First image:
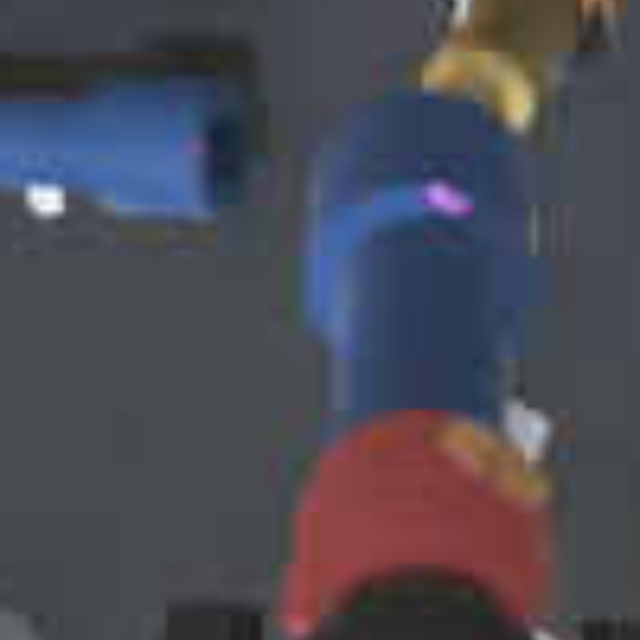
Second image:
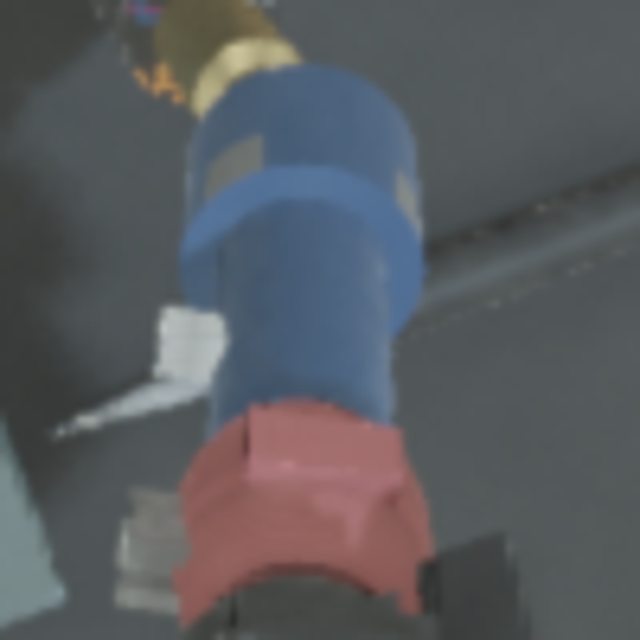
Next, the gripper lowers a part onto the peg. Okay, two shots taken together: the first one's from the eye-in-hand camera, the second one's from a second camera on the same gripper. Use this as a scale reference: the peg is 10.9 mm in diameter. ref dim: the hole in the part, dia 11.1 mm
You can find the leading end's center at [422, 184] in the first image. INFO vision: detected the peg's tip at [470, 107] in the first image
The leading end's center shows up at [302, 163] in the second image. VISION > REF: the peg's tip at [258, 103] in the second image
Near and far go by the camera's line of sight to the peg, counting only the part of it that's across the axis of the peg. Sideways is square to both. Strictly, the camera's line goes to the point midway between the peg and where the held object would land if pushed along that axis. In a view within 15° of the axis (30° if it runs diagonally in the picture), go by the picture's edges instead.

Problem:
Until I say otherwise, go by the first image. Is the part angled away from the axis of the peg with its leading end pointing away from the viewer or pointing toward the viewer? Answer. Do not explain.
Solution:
away
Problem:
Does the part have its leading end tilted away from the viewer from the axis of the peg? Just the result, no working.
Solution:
yes
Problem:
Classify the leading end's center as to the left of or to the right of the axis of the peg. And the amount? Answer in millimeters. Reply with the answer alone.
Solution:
0.0 mm
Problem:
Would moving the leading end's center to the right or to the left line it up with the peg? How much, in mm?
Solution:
0.0 mm
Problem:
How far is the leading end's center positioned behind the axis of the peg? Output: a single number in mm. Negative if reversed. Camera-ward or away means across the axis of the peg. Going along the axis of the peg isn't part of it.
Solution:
0.0
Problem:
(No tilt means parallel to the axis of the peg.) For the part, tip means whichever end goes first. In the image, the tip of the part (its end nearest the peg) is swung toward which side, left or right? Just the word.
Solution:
left
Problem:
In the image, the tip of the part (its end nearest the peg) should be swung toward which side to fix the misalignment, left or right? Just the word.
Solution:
right
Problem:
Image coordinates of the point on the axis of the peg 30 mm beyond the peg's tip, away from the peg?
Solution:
[367, 270]
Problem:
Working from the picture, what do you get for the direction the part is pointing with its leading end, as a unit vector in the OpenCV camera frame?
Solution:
[0.11, -0.54, 0.84]
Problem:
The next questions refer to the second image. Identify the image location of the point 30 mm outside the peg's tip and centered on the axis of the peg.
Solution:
[352, 232]
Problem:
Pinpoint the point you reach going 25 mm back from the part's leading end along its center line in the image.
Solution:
[301, 328]
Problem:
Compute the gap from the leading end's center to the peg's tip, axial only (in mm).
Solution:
14.9 mm
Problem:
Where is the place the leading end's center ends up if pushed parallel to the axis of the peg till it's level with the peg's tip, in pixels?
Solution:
[258, 103]
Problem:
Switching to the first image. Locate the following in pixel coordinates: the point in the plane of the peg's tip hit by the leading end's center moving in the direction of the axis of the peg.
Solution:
[470, 107]
